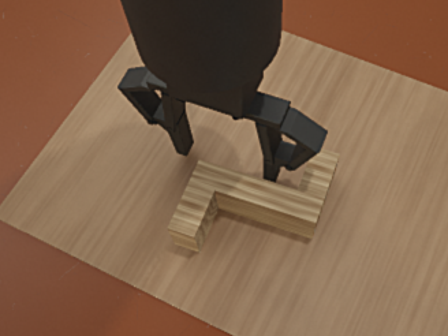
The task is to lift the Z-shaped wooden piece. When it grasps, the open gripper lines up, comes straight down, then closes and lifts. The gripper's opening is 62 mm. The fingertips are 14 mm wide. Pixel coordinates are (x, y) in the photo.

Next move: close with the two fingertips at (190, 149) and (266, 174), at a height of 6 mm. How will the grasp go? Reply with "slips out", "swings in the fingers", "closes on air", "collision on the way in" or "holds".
closes on air
